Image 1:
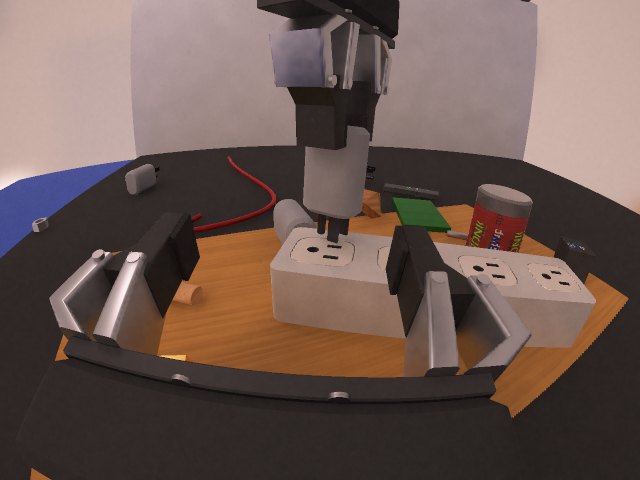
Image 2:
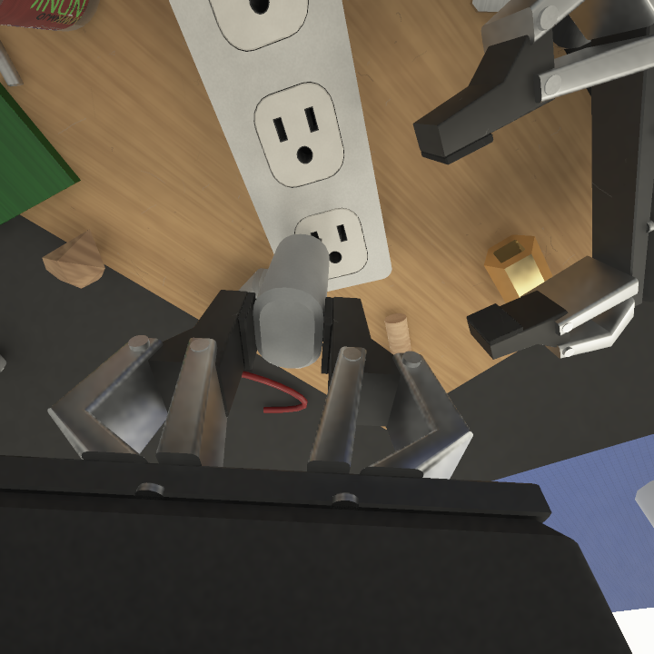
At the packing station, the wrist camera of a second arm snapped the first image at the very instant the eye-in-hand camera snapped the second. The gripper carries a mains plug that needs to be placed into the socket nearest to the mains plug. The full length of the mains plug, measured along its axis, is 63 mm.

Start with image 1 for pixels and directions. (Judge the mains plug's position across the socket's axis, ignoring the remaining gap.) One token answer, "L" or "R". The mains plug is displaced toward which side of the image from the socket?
R

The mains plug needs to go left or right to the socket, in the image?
Left

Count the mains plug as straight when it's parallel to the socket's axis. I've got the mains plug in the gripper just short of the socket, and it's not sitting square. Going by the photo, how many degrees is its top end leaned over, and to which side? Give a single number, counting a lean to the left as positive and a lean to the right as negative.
-2°

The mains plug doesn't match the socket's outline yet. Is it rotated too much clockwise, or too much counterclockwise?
It's rotated too much clockwise.

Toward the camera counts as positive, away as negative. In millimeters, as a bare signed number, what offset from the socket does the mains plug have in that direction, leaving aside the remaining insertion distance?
-11.7

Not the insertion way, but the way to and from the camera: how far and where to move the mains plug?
11.7 mm closer to the camera
